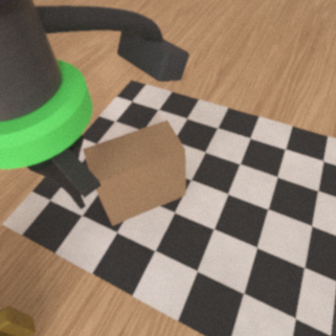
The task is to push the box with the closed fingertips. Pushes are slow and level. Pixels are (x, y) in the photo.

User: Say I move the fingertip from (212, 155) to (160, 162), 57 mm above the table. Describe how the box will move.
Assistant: It slides along with almost no turn.
